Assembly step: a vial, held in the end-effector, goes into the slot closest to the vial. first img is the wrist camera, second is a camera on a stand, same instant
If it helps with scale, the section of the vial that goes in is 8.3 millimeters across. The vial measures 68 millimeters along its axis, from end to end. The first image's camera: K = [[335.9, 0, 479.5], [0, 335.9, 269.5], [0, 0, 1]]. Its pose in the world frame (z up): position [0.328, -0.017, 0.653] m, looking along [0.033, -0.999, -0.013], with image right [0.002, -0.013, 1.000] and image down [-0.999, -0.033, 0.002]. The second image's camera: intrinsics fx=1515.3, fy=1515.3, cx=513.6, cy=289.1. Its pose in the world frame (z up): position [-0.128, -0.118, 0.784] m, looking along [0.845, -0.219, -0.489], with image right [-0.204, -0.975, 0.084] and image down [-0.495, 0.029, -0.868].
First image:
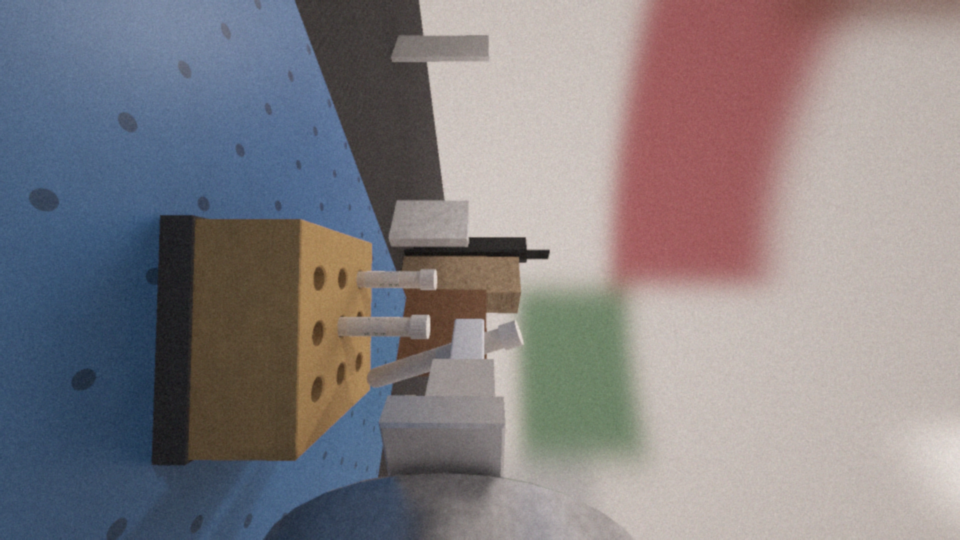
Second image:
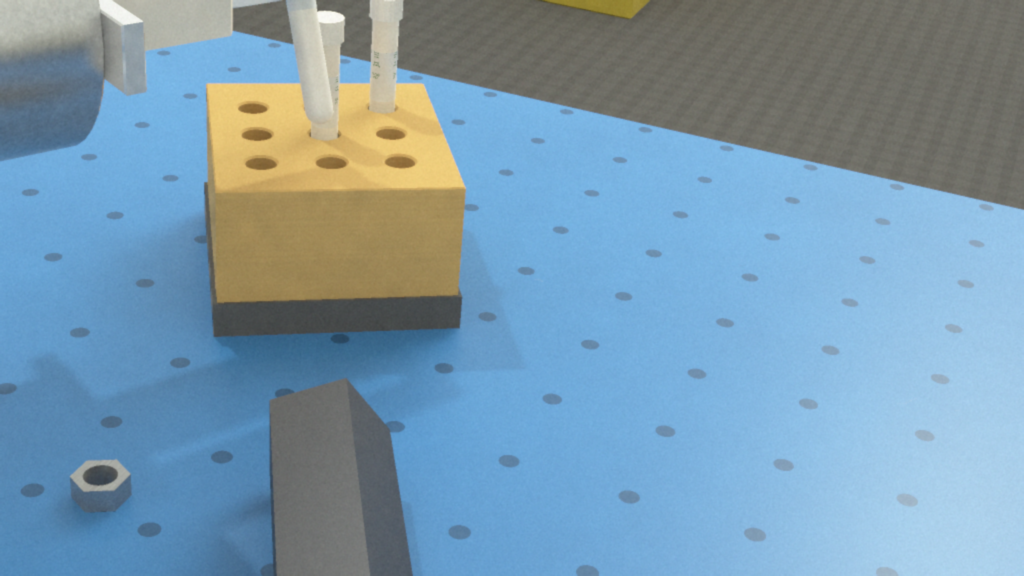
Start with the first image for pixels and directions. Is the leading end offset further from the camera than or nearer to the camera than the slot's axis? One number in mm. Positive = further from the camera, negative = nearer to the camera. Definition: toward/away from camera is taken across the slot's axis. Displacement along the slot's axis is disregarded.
-2.8
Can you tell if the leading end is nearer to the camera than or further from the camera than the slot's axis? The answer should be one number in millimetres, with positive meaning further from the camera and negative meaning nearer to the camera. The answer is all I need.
-2.8
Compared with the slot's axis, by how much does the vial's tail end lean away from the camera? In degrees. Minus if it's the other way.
-14
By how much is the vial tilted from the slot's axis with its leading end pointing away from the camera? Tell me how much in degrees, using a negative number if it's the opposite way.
14
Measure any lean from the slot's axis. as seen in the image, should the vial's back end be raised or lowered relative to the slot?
it should be lowered.
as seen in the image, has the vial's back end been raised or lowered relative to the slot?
it's been raised.
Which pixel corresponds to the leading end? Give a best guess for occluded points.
(368, 380)
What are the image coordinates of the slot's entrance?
(341, 374)
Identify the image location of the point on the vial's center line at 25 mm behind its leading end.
(421, 363)
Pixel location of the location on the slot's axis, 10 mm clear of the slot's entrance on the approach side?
(364, 374)
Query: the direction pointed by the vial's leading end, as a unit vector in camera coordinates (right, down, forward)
[-0.93, 0.33, 0.16]
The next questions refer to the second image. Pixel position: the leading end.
(321, 124)
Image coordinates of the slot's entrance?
(331, 161)
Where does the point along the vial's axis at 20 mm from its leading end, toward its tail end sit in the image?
(310, 56)
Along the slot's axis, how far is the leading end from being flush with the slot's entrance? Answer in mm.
13.0 mm
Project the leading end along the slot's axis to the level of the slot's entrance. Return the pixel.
(320, 163)
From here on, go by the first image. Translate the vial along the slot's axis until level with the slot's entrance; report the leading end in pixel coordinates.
(338, 379)
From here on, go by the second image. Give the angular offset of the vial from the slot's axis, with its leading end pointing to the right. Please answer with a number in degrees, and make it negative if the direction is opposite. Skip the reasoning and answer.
11
